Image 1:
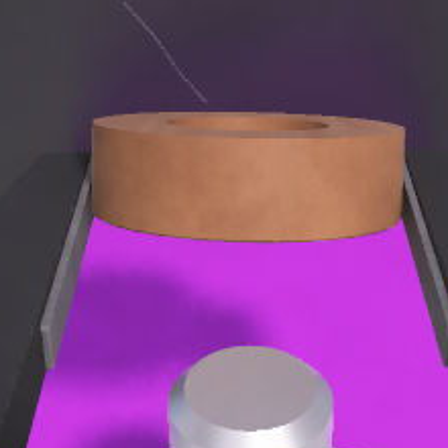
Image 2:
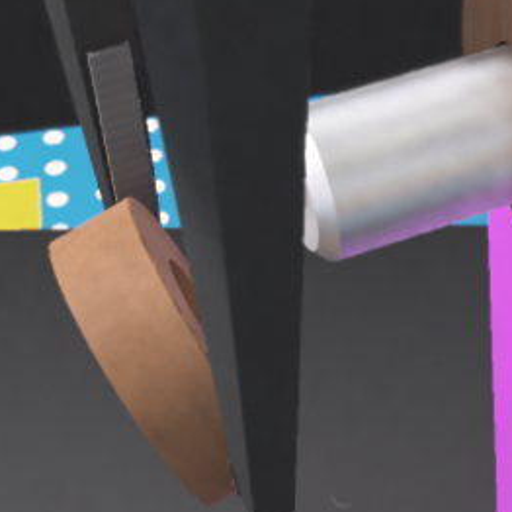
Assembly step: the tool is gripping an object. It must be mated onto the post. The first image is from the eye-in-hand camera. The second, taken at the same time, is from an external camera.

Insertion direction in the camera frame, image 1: [0.02, 0.90, 0.44]

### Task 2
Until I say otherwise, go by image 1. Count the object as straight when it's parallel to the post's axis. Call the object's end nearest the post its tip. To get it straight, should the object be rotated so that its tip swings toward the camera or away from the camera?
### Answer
Away from the camera

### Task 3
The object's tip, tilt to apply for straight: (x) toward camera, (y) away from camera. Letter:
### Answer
y
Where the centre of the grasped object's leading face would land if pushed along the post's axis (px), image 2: (308,297)
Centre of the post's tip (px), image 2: (294,190)

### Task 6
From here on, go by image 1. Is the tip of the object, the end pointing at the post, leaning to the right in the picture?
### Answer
No
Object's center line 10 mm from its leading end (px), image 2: (143,369)

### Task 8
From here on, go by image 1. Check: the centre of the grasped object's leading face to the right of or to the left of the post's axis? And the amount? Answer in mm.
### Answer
0 mm

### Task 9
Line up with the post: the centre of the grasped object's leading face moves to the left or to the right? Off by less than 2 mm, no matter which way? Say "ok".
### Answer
ok
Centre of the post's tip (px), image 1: (250,386)
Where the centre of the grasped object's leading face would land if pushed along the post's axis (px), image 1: (246,298)
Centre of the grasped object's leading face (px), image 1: (245,212)
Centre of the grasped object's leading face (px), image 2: (212,328)

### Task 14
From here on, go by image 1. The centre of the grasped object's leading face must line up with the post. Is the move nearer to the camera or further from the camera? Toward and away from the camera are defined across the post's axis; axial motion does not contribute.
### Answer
Nearer

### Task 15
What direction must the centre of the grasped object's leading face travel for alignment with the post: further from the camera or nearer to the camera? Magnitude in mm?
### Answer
Nearer, 18 mm
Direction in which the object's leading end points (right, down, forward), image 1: [-0.02, 0.99, 0.11]
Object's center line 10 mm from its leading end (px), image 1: (247,133)
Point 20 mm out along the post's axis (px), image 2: (137,239)

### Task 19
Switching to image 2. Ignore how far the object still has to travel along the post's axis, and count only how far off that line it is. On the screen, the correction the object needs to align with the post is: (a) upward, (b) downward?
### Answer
(a) upward
